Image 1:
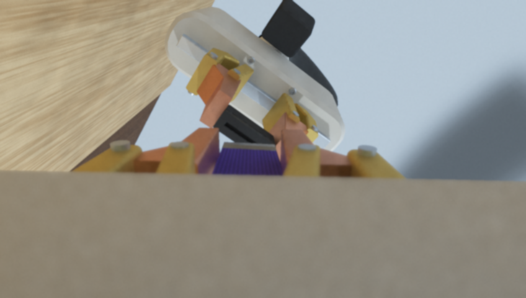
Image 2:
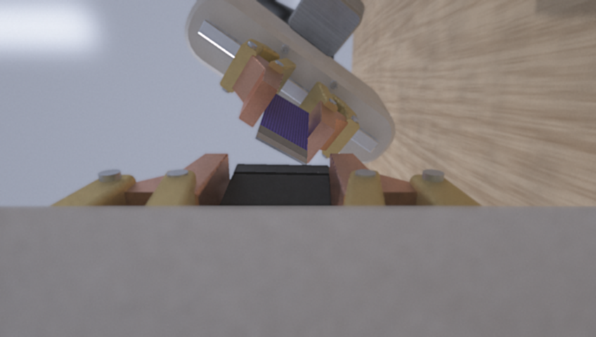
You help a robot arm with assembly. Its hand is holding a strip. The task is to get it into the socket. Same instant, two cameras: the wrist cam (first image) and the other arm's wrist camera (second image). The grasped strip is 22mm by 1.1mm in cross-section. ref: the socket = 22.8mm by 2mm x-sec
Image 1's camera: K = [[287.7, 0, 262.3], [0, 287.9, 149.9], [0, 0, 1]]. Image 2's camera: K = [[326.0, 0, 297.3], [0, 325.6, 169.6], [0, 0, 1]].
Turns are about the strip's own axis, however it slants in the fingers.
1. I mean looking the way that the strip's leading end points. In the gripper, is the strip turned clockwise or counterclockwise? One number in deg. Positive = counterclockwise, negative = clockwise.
-3

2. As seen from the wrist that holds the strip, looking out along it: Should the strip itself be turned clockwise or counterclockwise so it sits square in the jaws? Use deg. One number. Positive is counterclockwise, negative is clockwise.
3

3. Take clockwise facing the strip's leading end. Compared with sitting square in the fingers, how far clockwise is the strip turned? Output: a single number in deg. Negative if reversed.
-3

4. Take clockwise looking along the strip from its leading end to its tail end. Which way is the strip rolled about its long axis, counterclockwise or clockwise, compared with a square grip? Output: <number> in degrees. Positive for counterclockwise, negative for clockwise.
3
